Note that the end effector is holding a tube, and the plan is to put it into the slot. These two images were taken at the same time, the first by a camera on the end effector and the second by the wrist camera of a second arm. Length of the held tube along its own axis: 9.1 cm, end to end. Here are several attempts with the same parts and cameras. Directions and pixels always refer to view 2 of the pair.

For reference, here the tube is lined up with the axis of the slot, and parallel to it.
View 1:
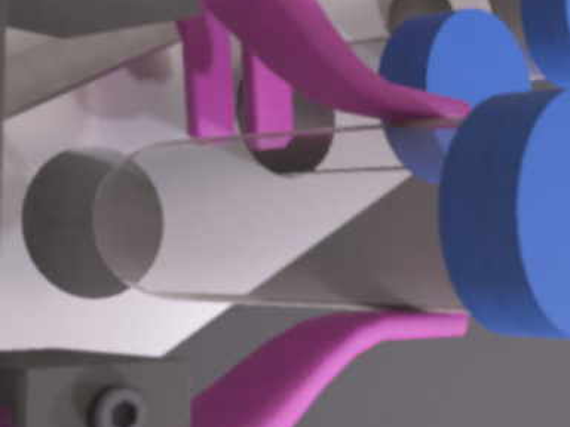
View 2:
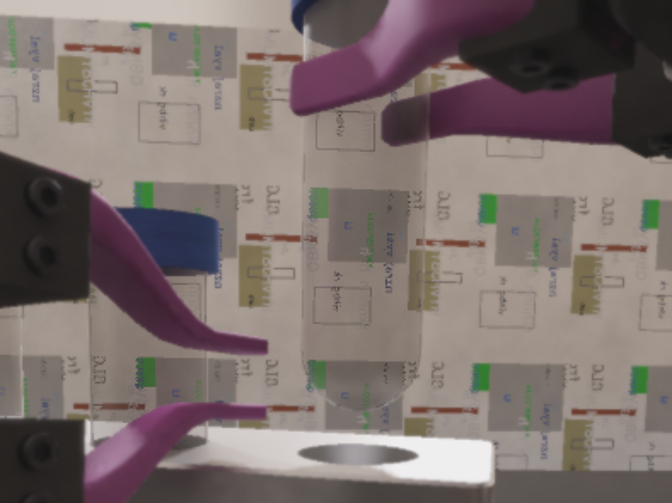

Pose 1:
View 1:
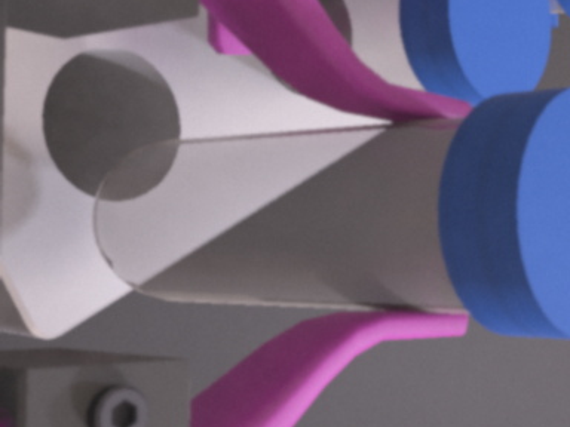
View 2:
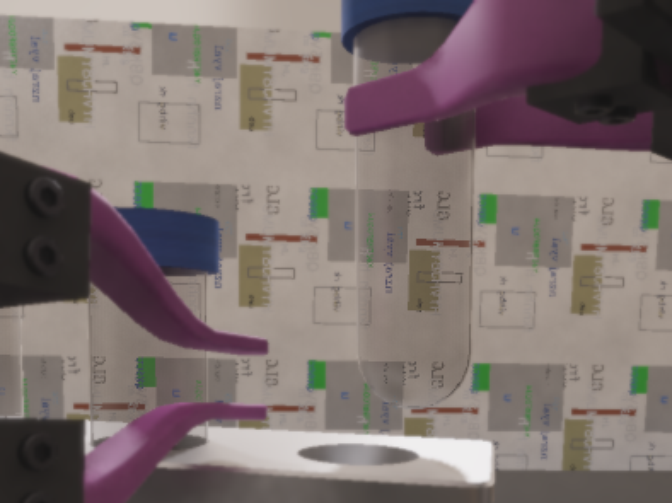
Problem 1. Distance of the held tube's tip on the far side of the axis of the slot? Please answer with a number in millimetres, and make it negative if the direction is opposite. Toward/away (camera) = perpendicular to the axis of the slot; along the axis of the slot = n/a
11.6
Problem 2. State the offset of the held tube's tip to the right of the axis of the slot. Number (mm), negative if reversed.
12.2
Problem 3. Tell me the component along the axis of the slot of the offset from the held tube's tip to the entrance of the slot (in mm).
9.1 mm

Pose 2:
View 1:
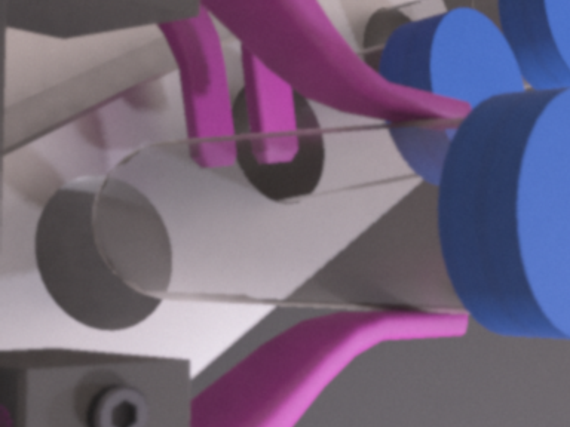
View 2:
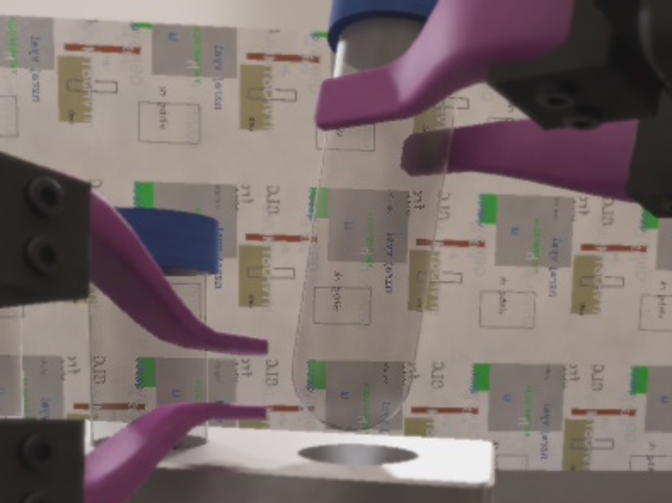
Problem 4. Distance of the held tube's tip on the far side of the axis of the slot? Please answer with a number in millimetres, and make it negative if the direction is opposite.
-3.1
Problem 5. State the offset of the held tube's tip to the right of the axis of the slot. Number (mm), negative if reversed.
-3.5
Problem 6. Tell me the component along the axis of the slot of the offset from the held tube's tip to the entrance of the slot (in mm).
5.6 mm

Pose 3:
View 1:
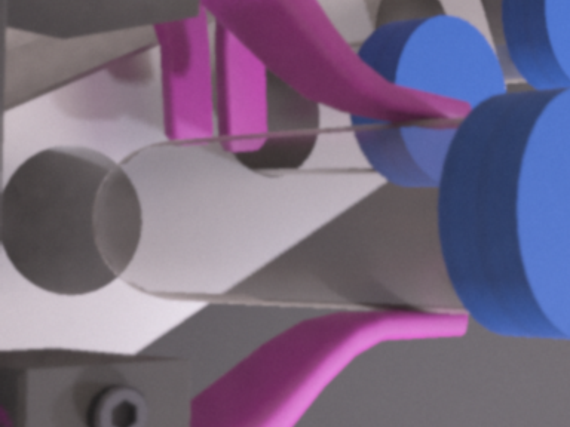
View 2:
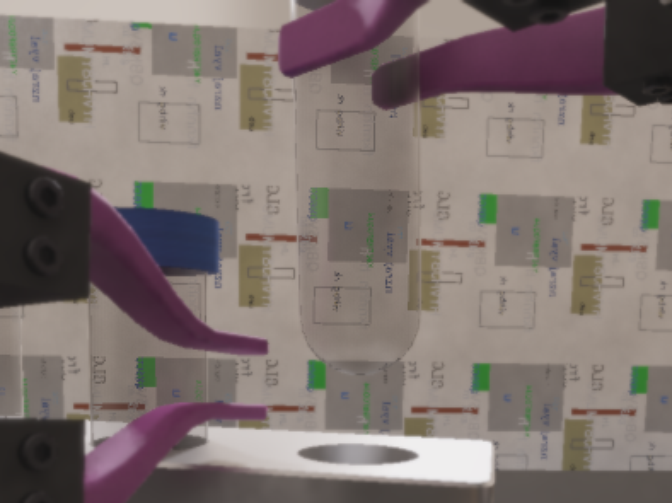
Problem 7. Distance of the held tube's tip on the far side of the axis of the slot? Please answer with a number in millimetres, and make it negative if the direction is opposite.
-0.1
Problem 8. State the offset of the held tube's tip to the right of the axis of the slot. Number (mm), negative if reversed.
0.2
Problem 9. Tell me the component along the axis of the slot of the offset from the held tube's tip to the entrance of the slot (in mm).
17.4 mm

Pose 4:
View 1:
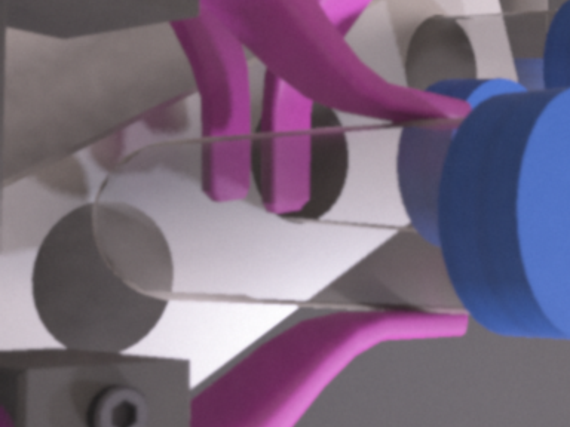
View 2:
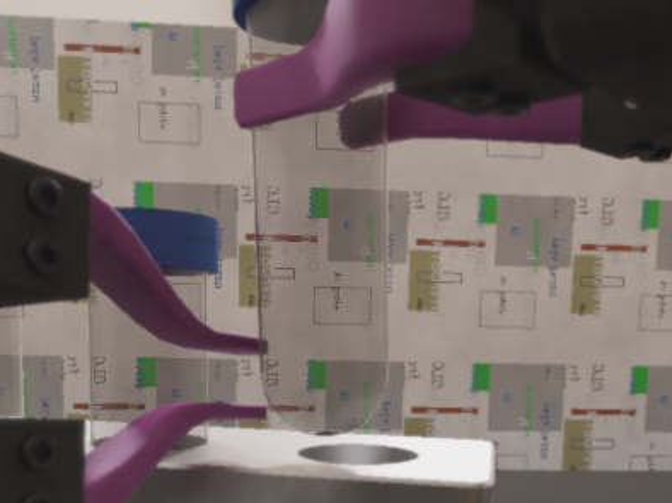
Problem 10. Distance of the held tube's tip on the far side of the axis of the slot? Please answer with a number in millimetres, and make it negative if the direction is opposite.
-7.3
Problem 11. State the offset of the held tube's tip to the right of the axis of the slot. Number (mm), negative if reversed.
-7.0
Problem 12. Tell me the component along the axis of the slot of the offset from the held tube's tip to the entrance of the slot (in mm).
5.3 mm
